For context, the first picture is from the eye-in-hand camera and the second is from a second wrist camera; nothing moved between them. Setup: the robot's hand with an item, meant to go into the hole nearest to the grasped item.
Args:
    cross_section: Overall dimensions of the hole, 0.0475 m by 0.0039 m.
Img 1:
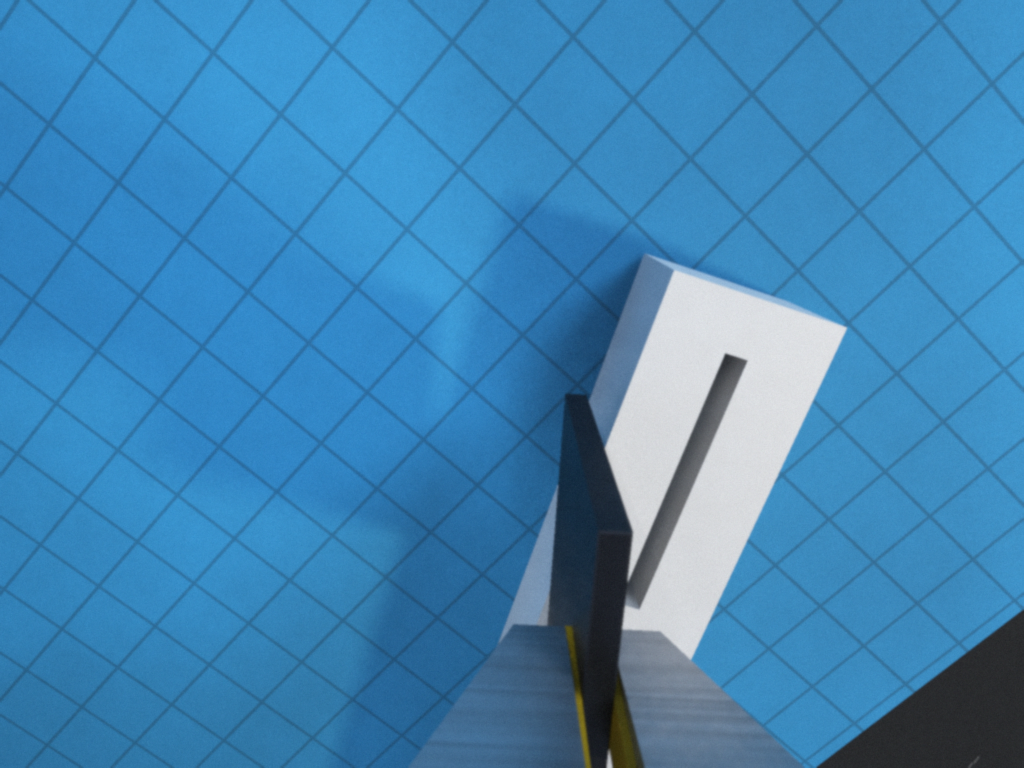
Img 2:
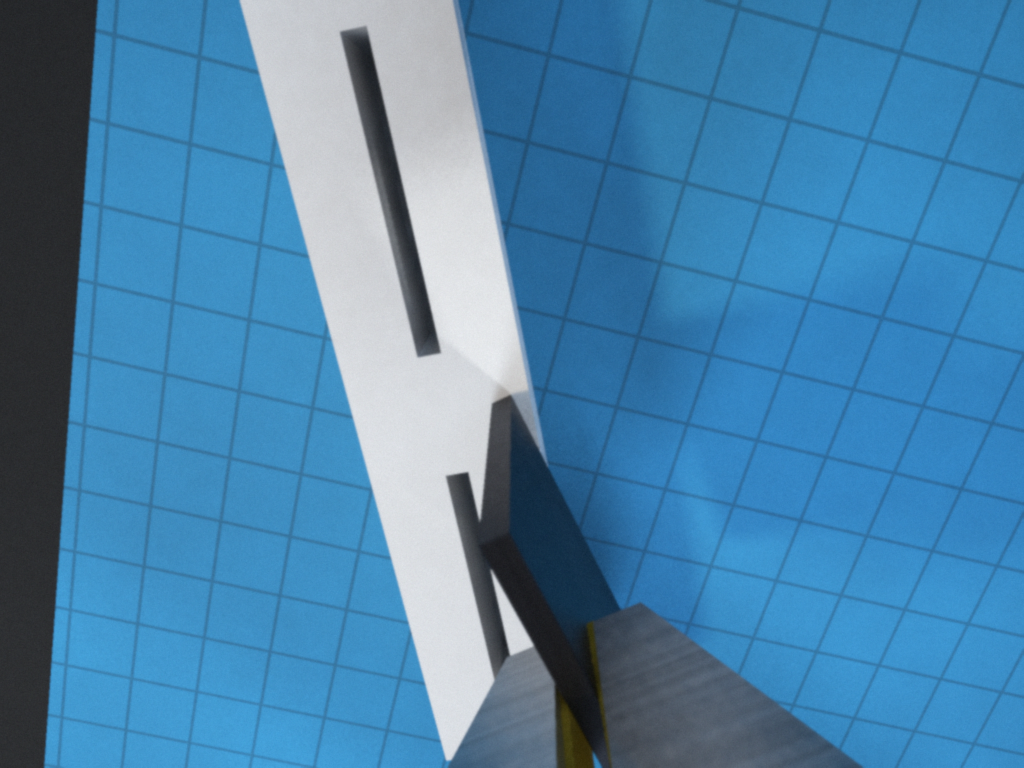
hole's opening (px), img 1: [679, 488]
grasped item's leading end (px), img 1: [564, 526]
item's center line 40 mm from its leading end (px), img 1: [589, 694]
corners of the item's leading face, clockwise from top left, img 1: [564, 393], [586, 394], [564, 646], [545, 645]
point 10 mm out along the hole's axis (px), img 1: [694, 516]
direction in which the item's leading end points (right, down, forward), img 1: [0.01, -0.28, 0.96]
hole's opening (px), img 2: [485, 597]
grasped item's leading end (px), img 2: [563, 518]
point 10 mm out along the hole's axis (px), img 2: [483, 632]
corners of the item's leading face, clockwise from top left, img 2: [491, 402], [511, 393], [628, 623], [610, 630]
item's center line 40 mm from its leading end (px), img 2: [587, 682]
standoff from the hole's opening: 0.1 mm
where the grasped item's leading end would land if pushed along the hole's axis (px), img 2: [563, 518]
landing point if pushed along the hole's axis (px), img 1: [564, 526]

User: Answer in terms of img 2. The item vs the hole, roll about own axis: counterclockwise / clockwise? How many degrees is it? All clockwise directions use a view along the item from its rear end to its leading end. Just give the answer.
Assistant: counterclockwise, 15 deg

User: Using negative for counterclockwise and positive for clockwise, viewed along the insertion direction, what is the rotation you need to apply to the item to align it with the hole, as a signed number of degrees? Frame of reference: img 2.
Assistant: +15°

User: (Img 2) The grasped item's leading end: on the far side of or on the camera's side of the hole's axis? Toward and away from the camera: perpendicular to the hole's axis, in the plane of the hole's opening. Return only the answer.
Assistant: camera's side

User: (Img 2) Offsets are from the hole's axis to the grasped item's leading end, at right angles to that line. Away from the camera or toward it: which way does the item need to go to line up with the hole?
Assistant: away

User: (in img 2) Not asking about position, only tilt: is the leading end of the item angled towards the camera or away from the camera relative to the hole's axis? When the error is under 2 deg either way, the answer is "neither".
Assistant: neither

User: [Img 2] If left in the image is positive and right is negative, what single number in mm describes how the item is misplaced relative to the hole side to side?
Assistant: -13.6 mm

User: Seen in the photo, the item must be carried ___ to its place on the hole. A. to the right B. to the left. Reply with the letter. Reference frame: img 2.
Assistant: B

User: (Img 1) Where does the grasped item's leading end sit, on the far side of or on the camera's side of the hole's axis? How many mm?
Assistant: far side, 0.4 mm

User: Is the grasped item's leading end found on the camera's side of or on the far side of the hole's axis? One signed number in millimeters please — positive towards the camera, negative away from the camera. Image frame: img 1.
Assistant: -0.4
